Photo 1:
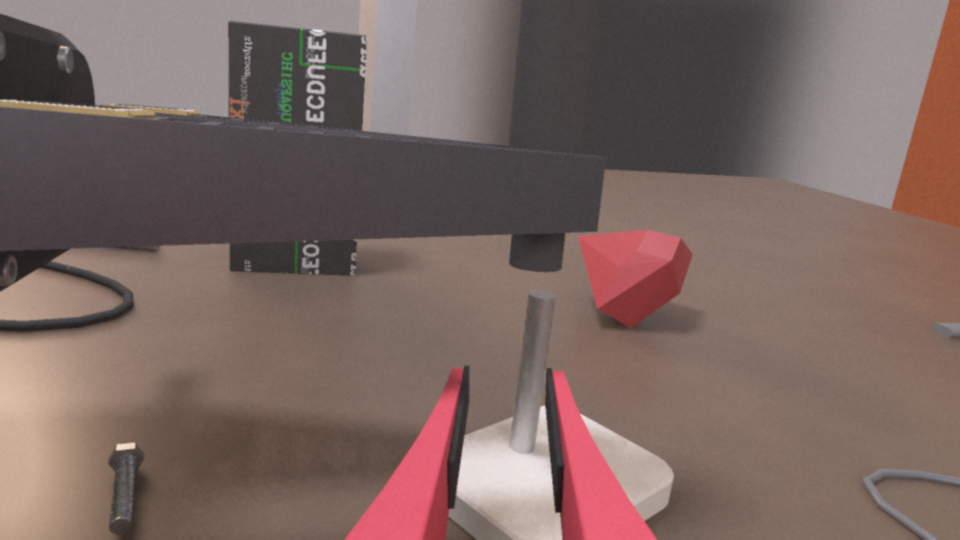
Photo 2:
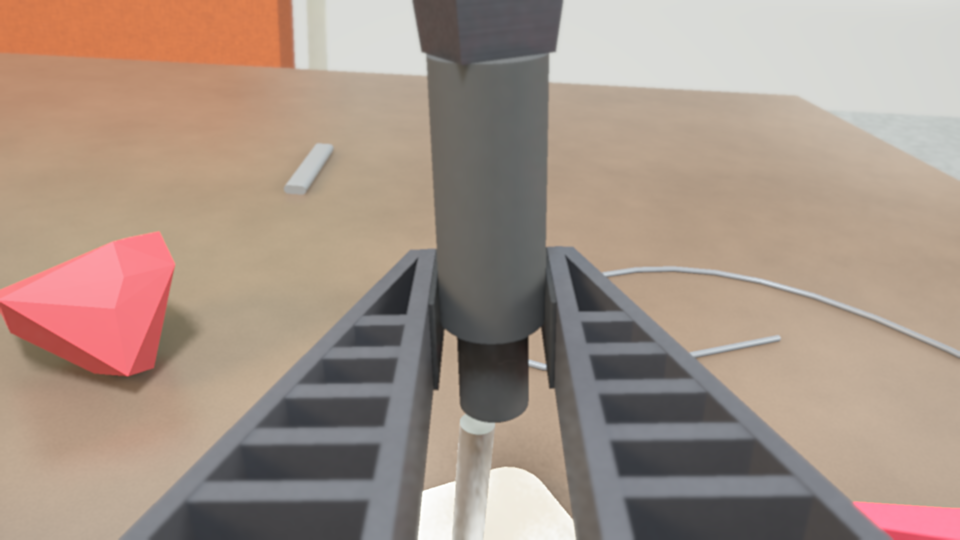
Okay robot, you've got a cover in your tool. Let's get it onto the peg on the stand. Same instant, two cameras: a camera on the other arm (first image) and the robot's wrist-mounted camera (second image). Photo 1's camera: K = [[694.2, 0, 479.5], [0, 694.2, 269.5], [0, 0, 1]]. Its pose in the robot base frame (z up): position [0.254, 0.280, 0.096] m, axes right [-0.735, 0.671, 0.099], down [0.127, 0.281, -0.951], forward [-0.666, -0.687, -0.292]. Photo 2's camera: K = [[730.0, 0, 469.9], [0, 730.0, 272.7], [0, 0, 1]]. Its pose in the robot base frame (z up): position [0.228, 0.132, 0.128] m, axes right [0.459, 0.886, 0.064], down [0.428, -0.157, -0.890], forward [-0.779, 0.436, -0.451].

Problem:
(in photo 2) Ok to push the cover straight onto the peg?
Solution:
Not yet. Tilt the cover's top 5° right, pivoting on its lower end. Shift the cover 2.5 mm left and 3.2 mm farther from the camera. Then slide it straight on.
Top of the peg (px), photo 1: x=542, y=294
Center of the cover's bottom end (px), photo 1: x=535, y=266
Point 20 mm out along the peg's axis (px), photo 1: x=553, y=206
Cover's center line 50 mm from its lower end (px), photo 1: x=559, y=25
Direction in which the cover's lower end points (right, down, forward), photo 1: [-0.08, 0.98, 0.20]
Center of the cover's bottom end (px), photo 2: x=494, y=402
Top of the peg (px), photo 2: x=477, y=422
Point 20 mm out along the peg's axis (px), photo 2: x=485, y=324
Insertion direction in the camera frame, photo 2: [-0.06, 0.89, 0.45]
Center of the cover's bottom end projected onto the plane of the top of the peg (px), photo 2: x=490, y=436
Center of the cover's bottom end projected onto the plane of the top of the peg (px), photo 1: x=531, y=297
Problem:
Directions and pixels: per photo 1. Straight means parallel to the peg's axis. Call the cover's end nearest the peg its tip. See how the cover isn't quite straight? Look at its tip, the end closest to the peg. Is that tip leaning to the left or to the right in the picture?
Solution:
Right
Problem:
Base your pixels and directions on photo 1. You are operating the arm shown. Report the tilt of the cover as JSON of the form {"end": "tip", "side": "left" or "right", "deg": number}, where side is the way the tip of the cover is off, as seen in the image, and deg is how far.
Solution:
{"end": "tip", "side": "right", "deg": 2}
